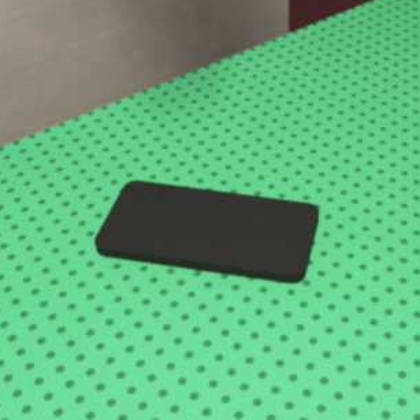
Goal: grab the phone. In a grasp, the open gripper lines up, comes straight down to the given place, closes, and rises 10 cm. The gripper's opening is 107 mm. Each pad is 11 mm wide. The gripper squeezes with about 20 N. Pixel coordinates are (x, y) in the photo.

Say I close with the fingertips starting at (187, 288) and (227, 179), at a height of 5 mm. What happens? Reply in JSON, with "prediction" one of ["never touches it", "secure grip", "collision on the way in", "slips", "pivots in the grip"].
{"prediction": "secure grip"}
